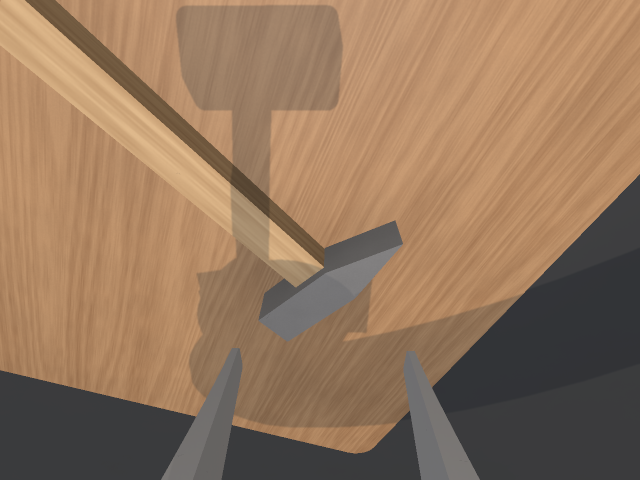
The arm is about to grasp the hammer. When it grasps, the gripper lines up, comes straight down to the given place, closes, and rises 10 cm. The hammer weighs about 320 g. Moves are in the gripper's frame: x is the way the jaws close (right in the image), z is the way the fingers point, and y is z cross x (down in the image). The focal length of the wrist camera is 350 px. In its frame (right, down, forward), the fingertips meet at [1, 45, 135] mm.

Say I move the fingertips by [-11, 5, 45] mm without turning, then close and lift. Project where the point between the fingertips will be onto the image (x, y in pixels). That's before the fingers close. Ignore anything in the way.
[301, 289]

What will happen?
The fingers miss it, and close on air.
